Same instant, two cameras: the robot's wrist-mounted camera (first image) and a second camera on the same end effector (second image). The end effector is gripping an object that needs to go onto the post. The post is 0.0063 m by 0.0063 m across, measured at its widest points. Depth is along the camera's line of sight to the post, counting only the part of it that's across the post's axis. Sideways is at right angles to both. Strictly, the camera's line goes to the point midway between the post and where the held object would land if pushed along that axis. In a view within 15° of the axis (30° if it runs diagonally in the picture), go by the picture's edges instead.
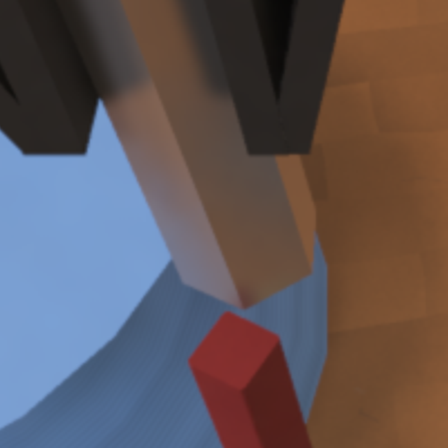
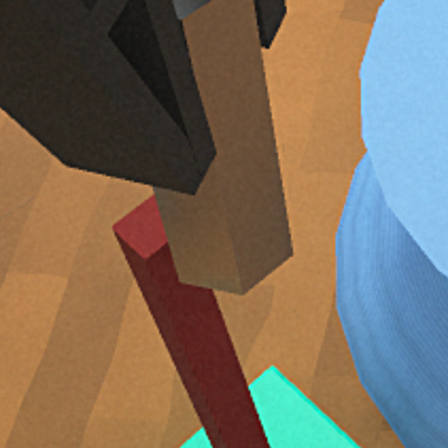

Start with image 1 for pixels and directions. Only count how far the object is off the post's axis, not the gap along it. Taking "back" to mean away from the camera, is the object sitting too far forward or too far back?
too far back
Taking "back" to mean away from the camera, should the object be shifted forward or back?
forward
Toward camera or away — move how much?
9.3 mm toward the camera.
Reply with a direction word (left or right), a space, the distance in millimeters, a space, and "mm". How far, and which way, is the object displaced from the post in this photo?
right 4.4 mm
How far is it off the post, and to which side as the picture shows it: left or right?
4.4 mm to the right
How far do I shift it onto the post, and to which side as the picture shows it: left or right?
4.4 mm to the left
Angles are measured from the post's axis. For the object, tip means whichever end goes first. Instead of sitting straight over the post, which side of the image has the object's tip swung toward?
Right
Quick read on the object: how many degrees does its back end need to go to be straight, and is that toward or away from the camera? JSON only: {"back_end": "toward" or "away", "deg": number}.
{"back_end": "toward", "deg": 2.5}
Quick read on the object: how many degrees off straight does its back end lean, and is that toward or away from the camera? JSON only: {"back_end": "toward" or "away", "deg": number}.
{"back_end": "away", "deg": 2.5}
